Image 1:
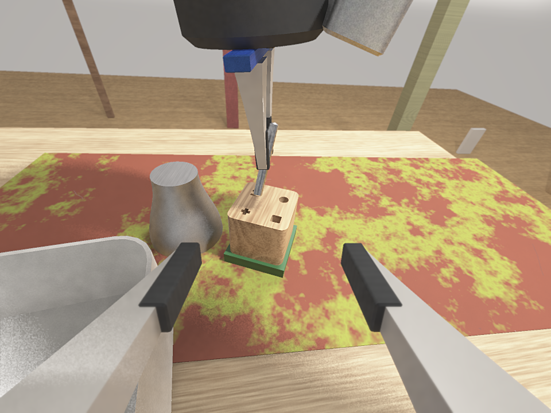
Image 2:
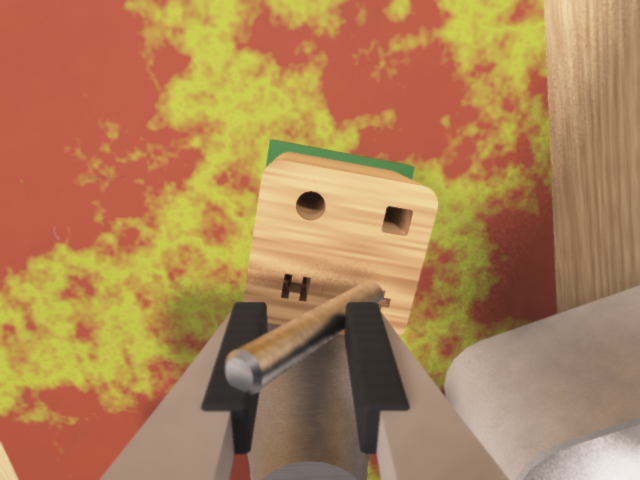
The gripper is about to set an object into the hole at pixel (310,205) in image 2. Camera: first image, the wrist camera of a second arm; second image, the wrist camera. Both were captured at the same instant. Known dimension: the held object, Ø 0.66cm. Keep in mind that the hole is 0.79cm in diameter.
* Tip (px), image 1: (257, 195)
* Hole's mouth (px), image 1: (283, 199)
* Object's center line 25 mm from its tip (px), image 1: (265, 161)
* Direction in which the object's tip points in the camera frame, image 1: [-0.24, 0.95, 0.19]
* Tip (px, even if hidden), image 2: (371, 293)
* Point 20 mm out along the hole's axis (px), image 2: (311, 222)
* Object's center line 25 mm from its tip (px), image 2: (326, 321)
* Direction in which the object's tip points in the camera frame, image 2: [0.48, -0.10, 0.87]
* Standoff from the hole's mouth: 13.1 mm
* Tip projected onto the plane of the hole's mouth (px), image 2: (364, 274)
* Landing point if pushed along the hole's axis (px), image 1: (256, 209)
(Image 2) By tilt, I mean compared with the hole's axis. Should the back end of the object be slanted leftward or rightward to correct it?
It should be slanted rightward.
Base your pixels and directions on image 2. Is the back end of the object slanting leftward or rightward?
It slants leftward.
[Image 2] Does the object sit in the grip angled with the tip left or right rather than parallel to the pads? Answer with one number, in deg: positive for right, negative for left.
29.6
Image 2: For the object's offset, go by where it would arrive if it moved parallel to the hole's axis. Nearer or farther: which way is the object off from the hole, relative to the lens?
Farther
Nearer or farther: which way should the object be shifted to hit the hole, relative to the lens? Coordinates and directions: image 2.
Nearer
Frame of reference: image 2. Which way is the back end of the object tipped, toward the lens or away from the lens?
Toward the lens
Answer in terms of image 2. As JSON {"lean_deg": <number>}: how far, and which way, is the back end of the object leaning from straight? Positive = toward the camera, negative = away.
{"lean_deg": 16.8}
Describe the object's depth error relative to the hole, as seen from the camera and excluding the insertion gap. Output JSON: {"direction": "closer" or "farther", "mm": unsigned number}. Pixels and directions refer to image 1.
{"direction": "closer", "mm": 13.9}
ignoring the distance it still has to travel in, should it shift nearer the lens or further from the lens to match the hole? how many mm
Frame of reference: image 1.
further from the lens, 13.9 mm
